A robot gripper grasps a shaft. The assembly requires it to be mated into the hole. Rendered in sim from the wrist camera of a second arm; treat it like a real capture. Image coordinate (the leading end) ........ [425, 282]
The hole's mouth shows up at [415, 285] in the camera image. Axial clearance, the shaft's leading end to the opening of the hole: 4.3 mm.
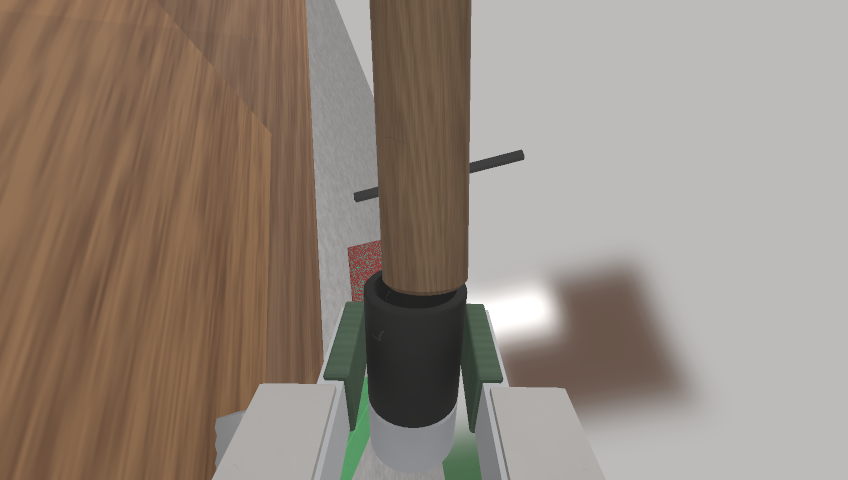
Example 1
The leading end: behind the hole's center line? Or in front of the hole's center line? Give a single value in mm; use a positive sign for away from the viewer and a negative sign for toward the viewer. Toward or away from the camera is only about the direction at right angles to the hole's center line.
-5.9
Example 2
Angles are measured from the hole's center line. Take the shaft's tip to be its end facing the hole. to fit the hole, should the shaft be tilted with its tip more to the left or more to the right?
left
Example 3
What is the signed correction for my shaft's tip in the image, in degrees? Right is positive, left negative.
-3°
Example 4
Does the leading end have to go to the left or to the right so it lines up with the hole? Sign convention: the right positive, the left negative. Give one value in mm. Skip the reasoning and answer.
-2.5
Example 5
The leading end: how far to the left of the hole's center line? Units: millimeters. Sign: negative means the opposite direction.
-2.5
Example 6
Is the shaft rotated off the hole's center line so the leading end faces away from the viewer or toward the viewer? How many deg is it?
toward, 10°
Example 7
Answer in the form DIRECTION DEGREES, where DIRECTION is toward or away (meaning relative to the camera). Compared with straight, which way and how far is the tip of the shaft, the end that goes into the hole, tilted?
toward 10
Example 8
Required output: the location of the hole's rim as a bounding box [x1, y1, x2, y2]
[373, 267, 457, 308]
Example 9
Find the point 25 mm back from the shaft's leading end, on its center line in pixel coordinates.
[423, 178]
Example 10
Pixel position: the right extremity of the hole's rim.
[457, 286]
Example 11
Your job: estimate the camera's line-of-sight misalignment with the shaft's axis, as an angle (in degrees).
71°
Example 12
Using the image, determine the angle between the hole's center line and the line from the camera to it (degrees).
61°
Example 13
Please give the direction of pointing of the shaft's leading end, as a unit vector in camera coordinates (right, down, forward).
[0.02, 0.98, 0.22]
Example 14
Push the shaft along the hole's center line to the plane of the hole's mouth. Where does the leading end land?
[424, 297]
